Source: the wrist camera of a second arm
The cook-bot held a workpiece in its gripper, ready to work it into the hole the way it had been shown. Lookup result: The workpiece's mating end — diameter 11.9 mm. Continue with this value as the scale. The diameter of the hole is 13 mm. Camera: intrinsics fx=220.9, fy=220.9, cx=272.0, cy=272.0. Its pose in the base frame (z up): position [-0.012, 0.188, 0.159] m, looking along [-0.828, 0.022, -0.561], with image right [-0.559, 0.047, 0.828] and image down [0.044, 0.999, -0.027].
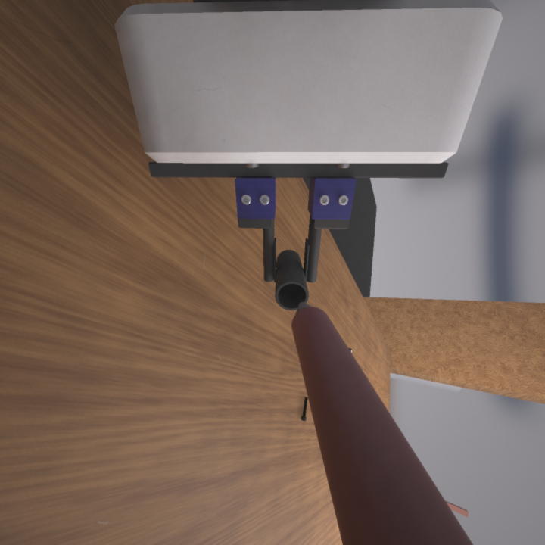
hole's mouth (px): (291, 296)
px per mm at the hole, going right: 2.2
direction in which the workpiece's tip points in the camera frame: [-0.03, -0.24, 0.97]
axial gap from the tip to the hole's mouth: 12 mm
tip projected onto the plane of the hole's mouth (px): (299, 291)
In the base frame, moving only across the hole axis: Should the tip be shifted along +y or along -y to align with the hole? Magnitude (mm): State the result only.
+y, 2 mm
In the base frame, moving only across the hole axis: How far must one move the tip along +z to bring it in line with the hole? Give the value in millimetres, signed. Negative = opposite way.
-4
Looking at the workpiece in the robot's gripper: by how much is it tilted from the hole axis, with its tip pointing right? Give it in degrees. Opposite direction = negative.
-5
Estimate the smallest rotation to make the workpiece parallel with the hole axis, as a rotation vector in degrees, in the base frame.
[-6, 4, 7]
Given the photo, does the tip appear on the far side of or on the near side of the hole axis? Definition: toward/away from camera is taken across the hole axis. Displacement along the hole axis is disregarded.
near side
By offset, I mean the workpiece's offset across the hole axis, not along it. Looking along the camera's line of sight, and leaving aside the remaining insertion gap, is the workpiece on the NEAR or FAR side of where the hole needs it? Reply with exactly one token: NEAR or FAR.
NEAR
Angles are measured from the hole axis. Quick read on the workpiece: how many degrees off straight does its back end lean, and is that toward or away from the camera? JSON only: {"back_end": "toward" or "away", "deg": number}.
{"back_end": "toward", "deg": 9}
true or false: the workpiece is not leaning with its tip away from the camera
false
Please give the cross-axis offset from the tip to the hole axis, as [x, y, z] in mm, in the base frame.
[1.0, 2.4, -3.6]
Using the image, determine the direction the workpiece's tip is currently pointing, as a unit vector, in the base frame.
[-0.80, -0.22, -0.56]
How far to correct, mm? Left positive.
4 mm
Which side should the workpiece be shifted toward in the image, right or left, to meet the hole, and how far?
Left, 4 mm
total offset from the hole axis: 4 mm
